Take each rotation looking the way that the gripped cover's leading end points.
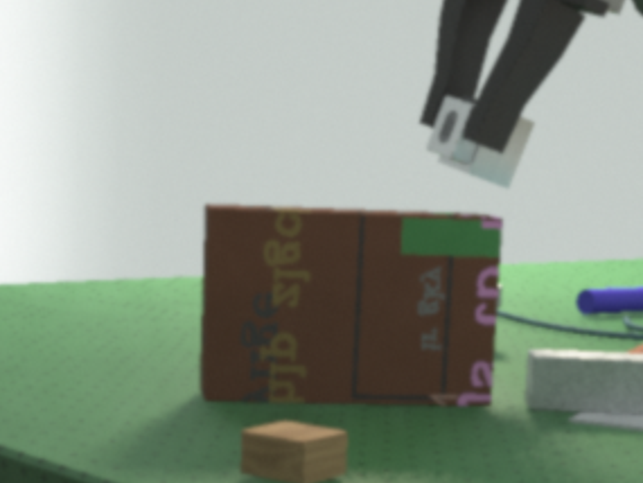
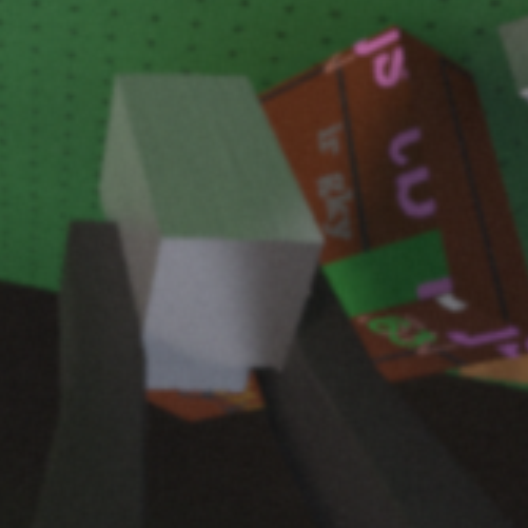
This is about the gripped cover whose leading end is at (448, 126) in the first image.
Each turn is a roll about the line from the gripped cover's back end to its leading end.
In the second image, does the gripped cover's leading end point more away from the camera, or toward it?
Away
